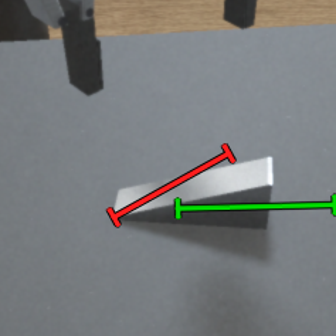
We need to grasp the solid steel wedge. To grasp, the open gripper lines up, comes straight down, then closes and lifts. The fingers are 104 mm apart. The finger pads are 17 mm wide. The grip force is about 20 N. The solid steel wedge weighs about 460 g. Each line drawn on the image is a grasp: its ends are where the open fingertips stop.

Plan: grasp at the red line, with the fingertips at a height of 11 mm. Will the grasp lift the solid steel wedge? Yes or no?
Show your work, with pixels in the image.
Open fingertips: [113, 217] and [228, 153]
Way in: clear.
The fingers overlap it by 9 mm from their tips.
They meet a corner or a slope.
That's too steep for friction to hold.
Answer: No
